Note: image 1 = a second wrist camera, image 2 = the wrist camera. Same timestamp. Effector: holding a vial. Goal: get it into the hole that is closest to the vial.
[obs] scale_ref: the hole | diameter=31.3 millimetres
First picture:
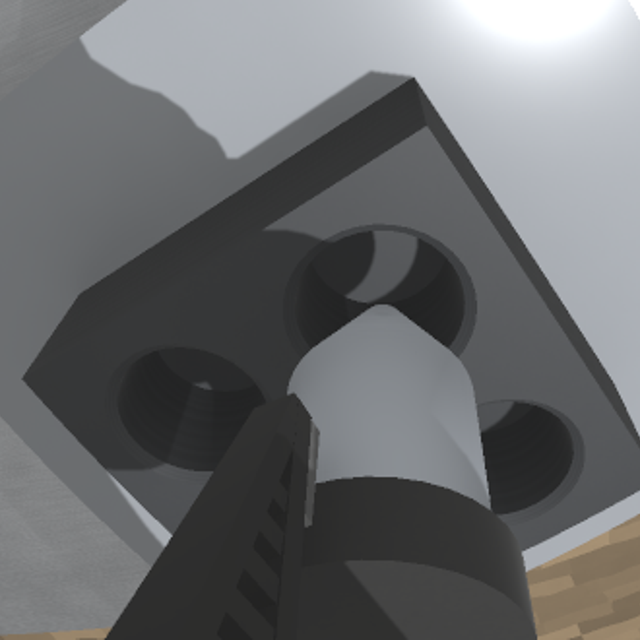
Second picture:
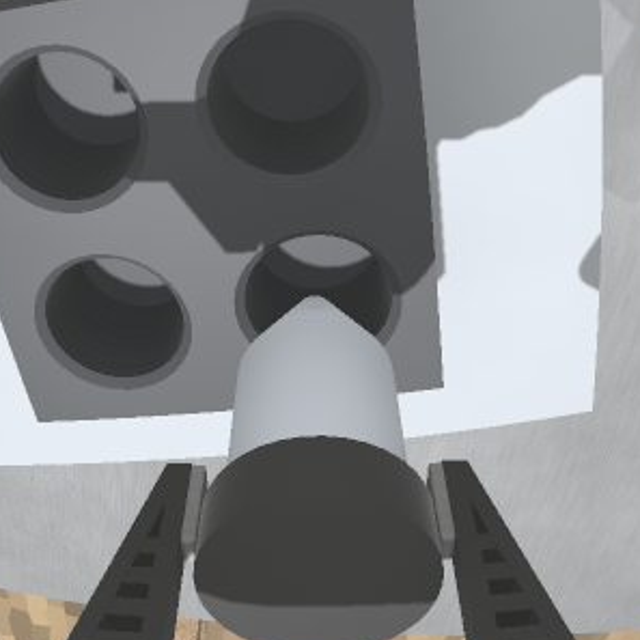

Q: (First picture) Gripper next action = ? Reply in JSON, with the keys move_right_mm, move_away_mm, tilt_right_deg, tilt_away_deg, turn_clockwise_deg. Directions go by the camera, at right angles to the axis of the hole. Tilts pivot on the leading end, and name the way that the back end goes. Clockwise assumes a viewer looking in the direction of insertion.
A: {"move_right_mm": -0.4, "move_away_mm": -0.6, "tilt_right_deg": 2, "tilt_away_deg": -1, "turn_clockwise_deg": 0}
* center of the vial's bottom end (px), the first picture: (382,321)
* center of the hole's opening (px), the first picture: (380,313)
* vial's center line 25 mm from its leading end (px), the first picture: (380,403)
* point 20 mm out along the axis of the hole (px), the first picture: (381,373)
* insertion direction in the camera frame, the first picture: [0.00, -0.26, 0.97]
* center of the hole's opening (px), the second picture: (318,305)
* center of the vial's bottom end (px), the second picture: (314,310)
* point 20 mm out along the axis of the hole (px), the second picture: (319,361)
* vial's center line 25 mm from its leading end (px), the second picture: (315,380)
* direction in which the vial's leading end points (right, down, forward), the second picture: [-0.01, -0.35, 0.94]
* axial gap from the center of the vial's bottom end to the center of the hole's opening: 1.9 mm
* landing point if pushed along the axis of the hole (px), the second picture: (314,305)
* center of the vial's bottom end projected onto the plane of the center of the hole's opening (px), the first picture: (382,316)
